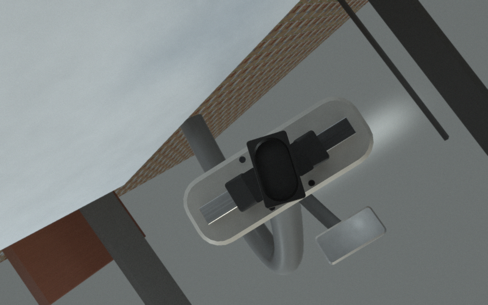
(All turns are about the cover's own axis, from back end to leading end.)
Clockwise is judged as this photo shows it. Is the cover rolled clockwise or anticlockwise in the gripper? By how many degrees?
Clockwise, 15 degrees

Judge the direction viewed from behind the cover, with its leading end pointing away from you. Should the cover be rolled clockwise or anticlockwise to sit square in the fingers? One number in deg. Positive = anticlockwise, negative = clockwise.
-15

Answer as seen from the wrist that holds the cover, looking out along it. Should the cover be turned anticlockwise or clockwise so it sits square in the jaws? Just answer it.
Clockwise
